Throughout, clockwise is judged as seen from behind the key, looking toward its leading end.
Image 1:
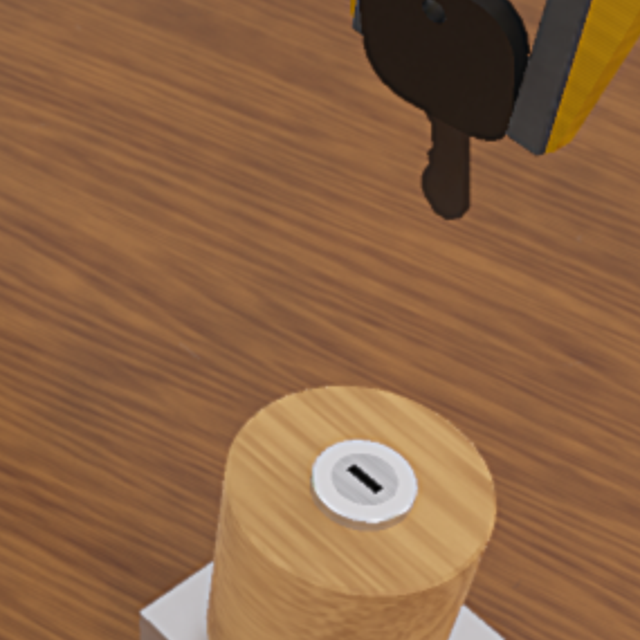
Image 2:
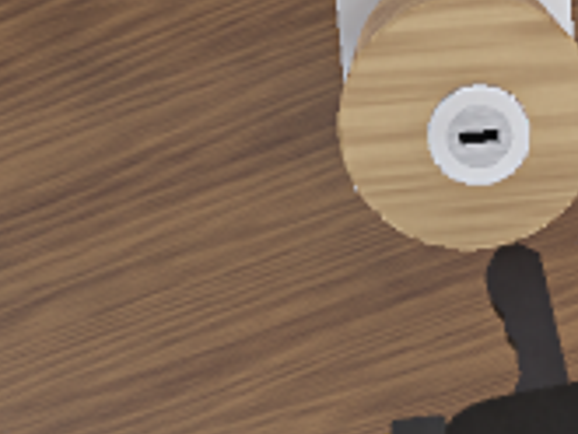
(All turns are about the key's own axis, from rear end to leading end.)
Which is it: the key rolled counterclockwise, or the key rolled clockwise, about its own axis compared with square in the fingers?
counterclockwise
